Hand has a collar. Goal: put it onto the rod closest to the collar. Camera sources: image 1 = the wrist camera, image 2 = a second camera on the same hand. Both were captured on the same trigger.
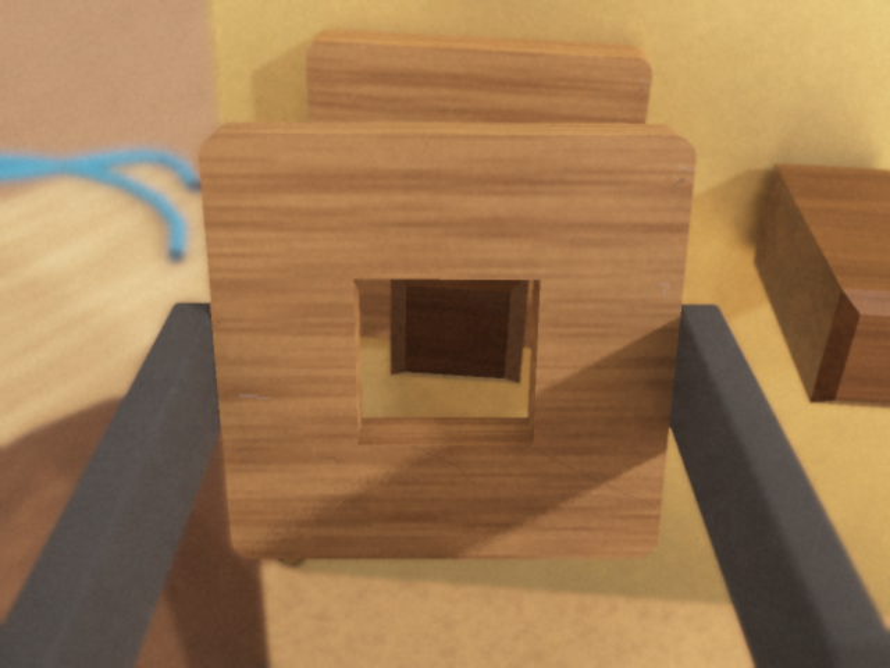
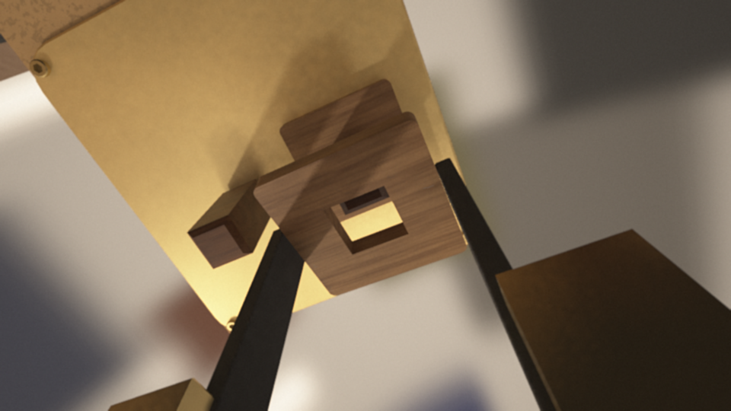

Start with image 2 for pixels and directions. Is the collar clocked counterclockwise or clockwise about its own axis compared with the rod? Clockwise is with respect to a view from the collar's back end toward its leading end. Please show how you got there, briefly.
Across its leading end, its midline runs from (298, 236) to (440, 180)
Matched to the rod, that would run from (297, 234) to (441, 182)
So it's rolled about 2° counterclockwise
Final answer: Counterclockwise
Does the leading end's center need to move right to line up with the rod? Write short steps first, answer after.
Leading end at (366, 209), rod at (357, 187)
Gap along the axis ≈ 6.9 mm
Pushed straight on, it lands at (365, 198)
Its miss has a component of 7.3 px right
Scale that way ≈ 3.92 px/mm
Offset = 7.3 / 3.92 = 1.9 mm
Final answer: No
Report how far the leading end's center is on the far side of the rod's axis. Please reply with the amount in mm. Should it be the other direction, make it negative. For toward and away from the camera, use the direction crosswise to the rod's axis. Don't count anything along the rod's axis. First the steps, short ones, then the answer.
Image 2: leading end at (366, 209), rod at (357, 187)
Image 1: leading end at (445, 340), rod at (456, 333)
Let g be the gap along the axis, d the offset away from image 2's camera, and s the offset to the right in image 2
s ≈ 1.9 mm
In image 2 it looks 5.3 mm out along the axis: 0.35 g + 0.94 d - 0.03 s = 5.3
In image 1 it looks 0.7 mm out along the axis: 0.54 g - 0.81 d - 0.25 s = 0.7
Solving: g = 6.9 mm, d = 3.1 mm
Final answer: 3.1
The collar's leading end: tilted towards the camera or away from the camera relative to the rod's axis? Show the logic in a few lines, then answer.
If it were straight, the collar would be seen about 24° from end-on
It's seen about 35° from end-on
Its back end leans 35 - 24 = 11° away from the camera, so its leading end points towards the camera
Final answer: Towards
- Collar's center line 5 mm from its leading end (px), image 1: (446, 364)
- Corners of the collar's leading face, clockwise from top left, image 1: (209, 121), (682, 123), (644, 526), (242, 527)
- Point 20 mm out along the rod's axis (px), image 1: (440, 472)
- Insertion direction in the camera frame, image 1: [0.07, -0.53, 0.84]
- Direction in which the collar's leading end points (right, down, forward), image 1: [-0.01, -0.37, 0.93]
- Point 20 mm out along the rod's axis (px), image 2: (358, 222)
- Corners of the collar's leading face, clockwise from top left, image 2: (255, 178), (411, 107), (463, 236), (333, 283)
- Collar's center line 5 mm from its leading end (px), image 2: (367, 222)
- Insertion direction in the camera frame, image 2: [-0.03, -0.40, 0.92]
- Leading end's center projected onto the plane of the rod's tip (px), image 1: (450, 300)
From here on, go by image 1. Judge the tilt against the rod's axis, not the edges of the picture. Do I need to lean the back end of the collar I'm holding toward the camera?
No.
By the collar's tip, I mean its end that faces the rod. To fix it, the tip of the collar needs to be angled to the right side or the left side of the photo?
It needs to be angled to the right side.
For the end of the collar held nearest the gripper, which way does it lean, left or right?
right
